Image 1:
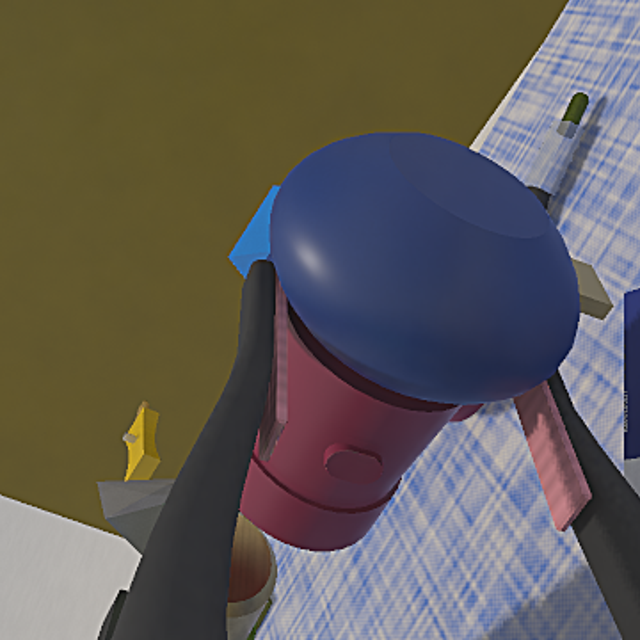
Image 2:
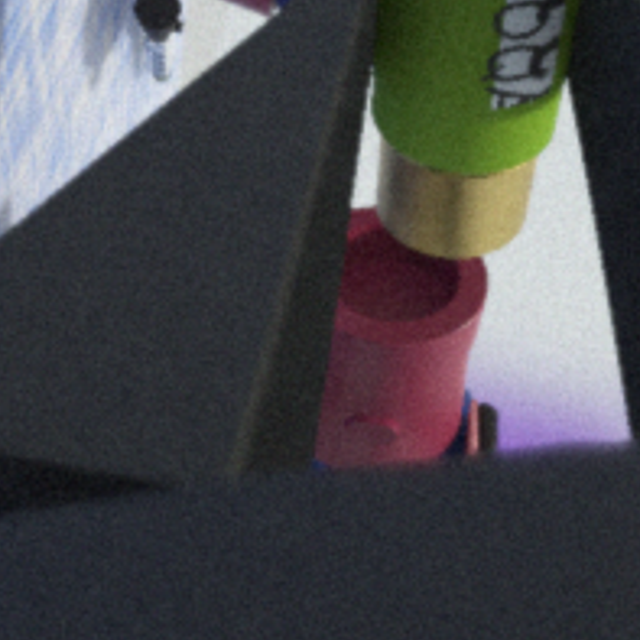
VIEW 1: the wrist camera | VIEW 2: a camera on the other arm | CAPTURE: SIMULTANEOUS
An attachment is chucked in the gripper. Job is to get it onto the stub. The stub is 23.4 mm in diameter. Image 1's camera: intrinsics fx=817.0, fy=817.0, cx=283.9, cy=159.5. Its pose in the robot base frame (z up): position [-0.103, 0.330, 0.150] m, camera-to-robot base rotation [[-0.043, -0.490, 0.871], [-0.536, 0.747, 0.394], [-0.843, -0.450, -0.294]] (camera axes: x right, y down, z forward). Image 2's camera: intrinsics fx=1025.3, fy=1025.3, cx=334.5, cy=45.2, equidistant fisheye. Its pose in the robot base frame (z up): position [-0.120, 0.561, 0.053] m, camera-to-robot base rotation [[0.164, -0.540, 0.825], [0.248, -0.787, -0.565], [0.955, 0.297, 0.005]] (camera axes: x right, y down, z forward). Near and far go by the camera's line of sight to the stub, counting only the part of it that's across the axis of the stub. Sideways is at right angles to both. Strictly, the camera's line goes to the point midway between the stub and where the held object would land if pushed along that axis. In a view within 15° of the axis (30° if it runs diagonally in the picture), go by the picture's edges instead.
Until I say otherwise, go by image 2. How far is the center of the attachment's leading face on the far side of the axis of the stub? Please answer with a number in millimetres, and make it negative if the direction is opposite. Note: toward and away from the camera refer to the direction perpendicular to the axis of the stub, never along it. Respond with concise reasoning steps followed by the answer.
Image 2: leading end at (392, 270), stub at (450, 213)
Image 1: leading end at (297, 470), stub at (224, 553)
Let g be the gap along the axis, d the offset away from image 2's camera, and s the offset to the right in image 2
s ≈ -8.2 mm
In image 2 it looks 11.1 mm out along the axis: 0.74 g - 0.67 d - 0.02 s = 11.1
In image 1 it looks 18.9 mm out along the axis: 0.62 g + 0.73 d - 0.28 s = 18.9
Solving: g = 20.0 mm, d = 5.8 mm
Final answer: 5.8
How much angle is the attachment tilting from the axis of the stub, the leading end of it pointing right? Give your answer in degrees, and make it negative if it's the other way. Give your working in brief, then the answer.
Leading end at (392, 270)
50 mm back along its center line: (365, 434)
If it were straight, that would be at (375, 435)
The difference has a component of 9.9 px left
At about 4.86 px/mm, that's 9.9 / 4.86 = 2.0 mm
Its rear end leans asin(2.0 / 50) = 2° that way, so its leading end points right
Final answer: 2
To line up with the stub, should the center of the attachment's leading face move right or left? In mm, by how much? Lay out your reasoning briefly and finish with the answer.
Leading end at (392, 270), stub at (450, 213)
Gap along the axis ≈ 20.0 mm
Pushed straight on, it lands at (400, 183)
Its miss has a component of 52.5 px left
Scale that way ≈ 6.38 px/mm
Offset = 52.5 / 6.38 = 8.2 mm
Final answer: Right, 8.2 mm
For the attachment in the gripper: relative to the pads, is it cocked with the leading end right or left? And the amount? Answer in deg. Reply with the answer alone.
Right, 3°
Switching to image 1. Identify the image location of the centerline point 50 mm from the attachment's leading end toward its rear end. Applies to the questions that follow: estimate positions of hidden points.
(413, 275)
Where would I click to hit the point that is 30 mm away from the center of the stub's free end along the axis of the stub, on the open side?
(274, 450)
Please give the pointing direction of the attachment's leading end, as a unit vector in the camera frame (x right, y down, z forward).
[-0.37, 0.81, 0.44]
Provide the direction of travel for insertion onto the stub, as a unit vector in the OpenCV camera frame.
[-0.34, 0.83, 0.45]
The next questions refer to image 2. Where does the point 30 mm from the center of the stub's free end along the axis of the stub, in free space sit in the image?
(431, 338)
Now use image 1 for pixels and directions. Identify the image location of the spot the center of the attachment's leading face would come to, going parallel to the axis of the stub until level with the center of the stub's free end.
(263, 535)
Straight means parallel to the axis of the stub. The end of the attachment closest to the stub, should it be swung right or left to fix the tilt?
It should be swung right.
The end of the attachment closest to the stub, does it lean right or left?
It leans left.
